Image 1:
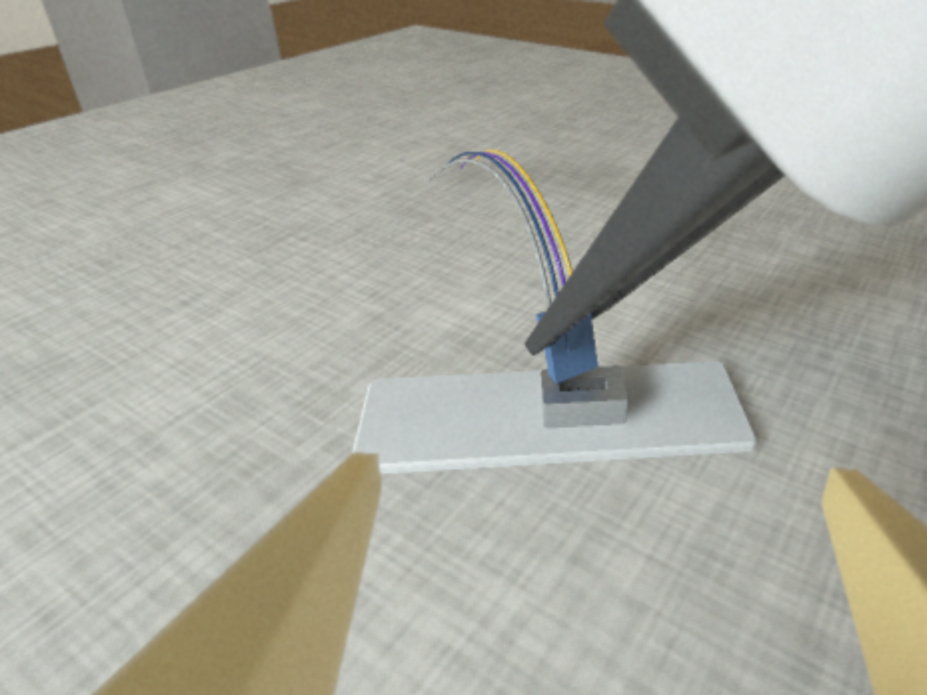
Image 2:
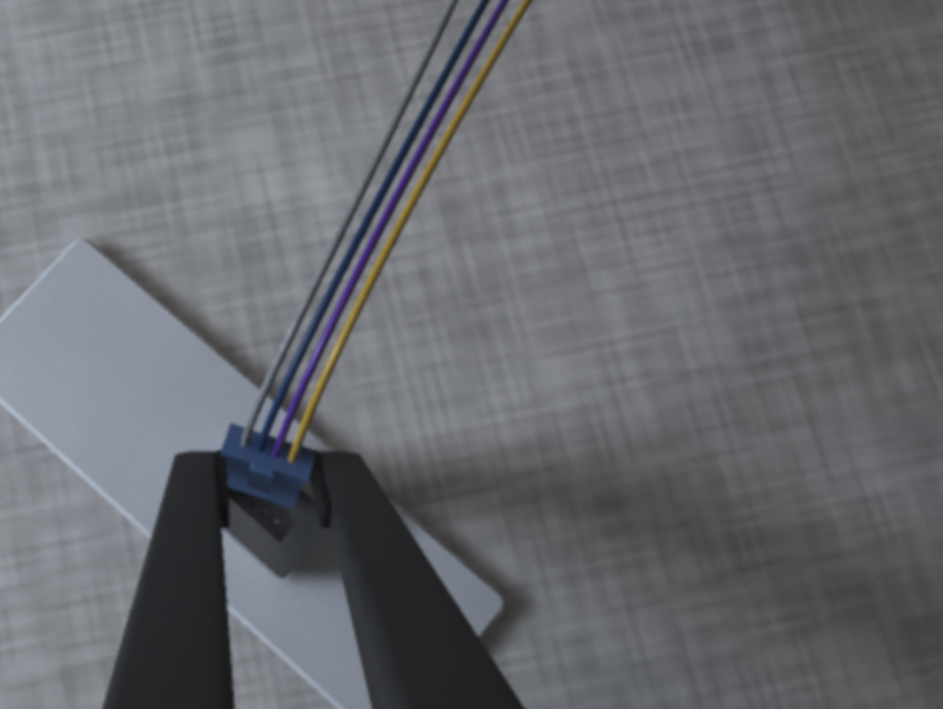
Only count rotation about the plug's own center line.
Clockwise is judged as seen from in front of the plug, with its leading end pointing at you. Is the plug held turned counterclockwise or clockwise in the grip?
Counterclockwise
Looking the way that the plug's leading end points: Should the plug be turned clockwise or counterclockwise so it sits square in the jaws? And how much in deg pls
Counterclockwise, 19 deg
